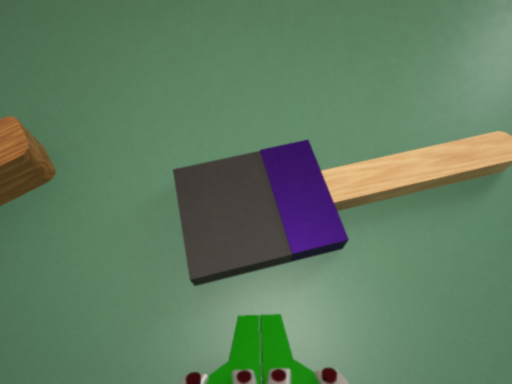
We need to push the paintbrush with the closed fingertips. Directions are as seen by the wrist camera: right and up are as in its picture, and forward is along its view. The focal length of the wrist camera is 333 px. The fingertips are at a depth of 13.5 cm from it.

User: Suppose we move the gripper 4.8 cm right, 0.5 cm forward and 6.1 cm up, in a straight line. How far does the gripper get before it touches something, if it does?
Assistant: All the way
